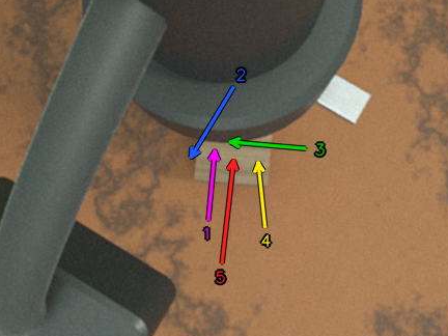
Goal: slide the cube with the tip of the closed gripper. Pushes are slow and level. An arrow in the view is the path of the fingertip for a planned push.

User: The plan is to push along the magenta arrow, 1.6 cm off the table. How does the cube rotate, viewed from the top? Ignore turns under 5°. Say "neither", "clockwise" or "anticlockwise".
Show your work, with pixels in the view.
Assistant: The push goes from (208, 219) to (214, 151).
In the view, it goes mostly up.
The center of mass is at (234, 150).
The push's line passes left of the center of mass.
Pushing up, left of the center of mass, turns it clockwise.
Answer: clockwise
